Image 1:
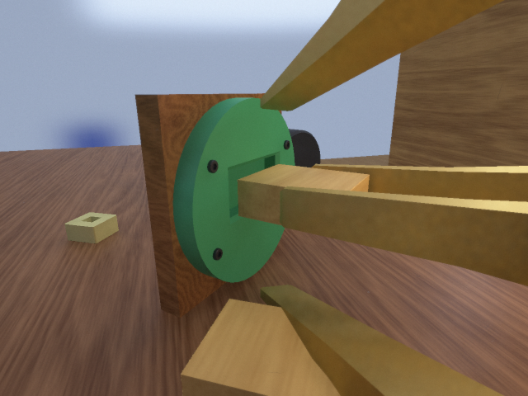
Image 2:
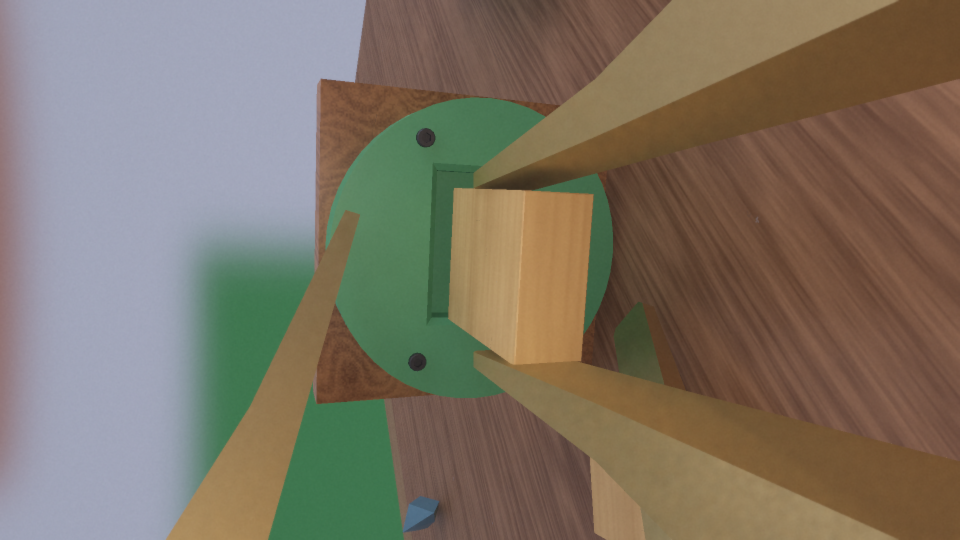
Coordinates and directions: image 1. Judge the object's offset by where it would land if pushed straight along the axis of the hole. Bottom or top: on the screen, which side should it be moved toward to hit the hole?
top
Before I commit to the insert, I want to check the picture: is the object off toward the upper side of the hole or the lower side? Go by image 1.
It's off toward the lower side in the picture.
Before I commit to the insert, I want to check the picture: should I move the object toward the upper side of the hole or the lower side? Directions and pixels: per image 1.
Move it toward the upper side in the picture.
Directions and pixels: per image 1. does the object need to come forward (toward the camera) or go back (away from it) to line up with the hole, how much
back, 1.7 mm
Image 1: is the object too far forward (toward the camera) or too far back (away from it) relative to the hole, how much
too far forward, 1.7 mm
